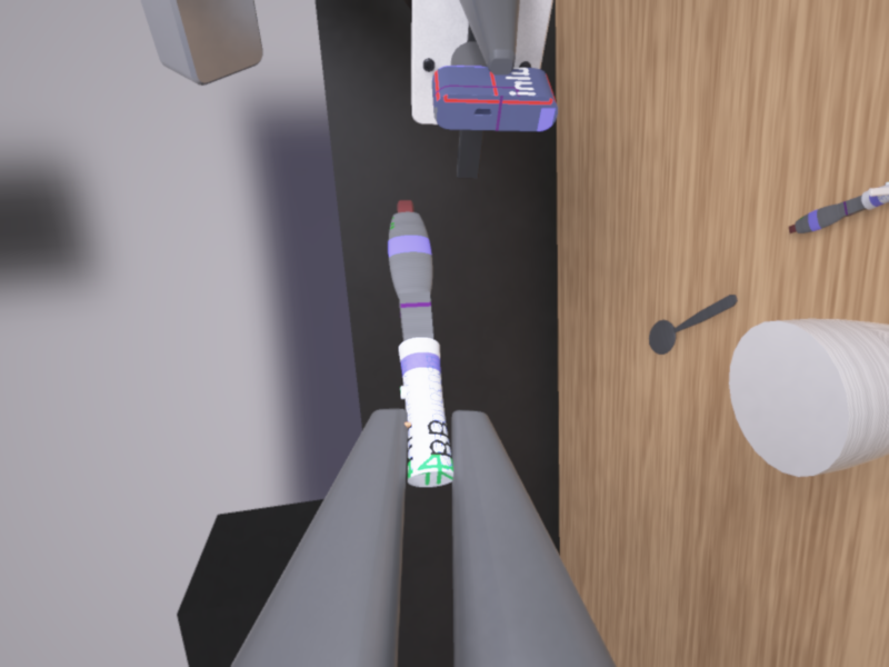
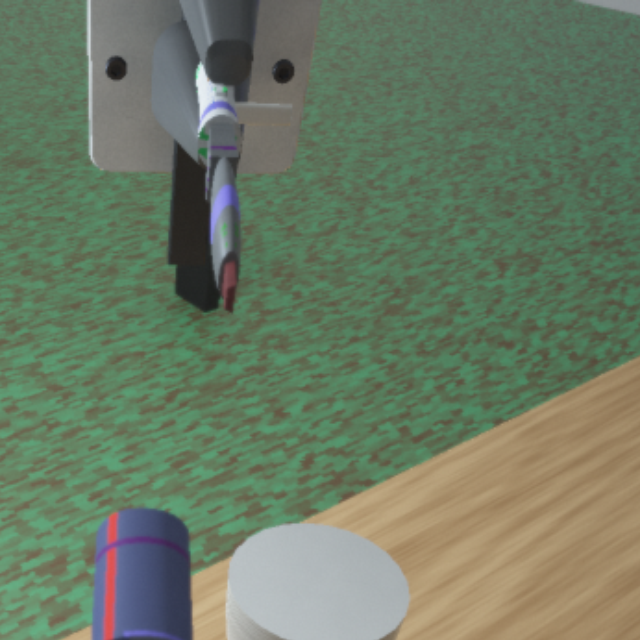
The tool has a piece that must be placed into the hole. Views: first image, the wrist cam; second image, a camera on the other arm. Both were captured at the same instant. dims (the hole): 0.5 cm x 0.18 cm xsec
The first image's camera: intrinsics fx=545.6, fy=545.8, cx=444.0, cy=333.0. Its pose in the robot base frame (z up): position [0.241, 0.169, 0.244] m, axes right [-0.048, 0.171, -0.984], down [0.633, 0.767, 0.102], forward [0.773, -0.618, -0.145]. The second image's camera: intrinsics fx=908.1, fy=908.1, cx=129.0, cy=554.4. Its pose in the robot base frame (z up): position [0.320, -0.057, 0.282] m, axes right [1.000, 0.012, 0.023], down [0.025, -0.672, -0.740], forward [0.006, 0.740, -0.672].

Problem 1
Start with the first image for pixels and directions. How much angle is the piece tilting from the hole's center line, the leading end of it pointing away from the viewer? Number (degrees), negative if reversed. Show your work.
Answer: If it were straight, the piece would be seen about 37° from end-on
It's seen about 39° from end-on
Its back end leans 39 - 37 = 2° away from the viewer, so its leading end points toward the viewer
So: -2
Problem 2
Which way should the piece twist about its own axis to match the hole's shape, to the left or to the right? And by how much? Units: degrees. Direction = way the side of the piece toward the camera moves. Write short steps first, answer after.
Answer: Across its leading end, its midline runs from (398, 202) to (412, 201)
Matched to the hole, that would run from (398, 202) to (412, 201)
So it's rolled about 0°
So: 0°
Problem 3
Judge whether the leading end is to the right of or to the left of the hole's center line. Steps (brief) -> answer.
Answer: Leading end at (405, 202), hole at (483, 112)
Gap along the axis ≈ 28.5 mm
Pushed straight in, it lands at (404, 143)
Its miss has a component of 80.7 px to the left
Scale that way ≈ 3.36 px/mm
Offset = 80.7 / 3.36 = 24.0 mm
So: left
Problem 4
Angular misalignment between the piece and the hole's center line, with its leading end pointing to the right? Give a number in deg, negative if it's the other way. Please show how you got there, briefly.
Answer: Leading end at (405, 202)
50 mm back along its center line: (419, 351)
If it were straight, that would be at (405, 348)
The difference has a component of 12.9 px to the right
At about 4.66 px/mm, that's 12.9 / 4.66 = 2.8 mm
Its back end leans asin(2.8 / 50) = 3° that way, so its leading end points to the left
So: -3
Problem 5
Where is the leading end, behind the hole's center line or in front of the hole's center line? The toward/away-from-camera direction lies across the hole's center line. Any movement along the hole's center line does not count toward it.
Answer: behind
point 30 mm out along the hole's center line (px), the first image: (494, 172)
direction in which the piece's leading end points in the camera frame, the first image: [-0.11, -0.79, 0.60]
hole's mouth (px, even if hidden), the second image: (139, 588)
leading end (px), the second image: (230, 299)
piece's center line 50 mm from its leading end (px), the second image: (219, 140)
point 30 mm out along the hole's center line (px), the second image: (140, 427)
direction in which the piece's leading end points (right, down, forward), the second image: [-0.04, 0.72, -0.70]
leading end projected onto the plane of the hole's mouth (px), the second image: (245, 455)
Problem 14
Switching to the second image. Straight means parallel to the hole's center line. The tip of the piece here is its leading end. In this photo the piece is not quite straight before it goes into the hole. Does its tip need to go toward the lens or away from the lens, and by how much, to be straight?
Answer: Away from the lens, 4°
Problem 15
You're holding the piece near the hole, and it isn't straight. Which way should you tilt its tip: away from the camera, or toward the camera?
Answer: away
